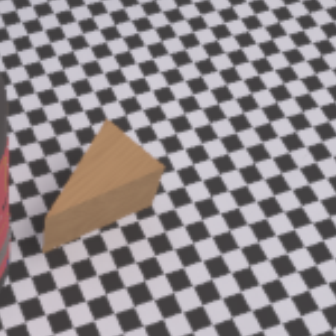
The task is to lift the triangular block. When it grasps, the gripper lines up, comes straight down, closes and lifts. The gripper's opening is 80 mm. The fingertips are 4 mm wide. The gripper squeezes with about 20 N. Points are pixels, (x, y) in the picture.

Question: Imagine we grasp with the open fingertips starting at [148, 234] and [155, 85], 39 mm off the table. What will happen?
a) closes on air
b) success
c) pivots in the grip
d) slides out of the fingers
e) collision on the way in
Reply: a
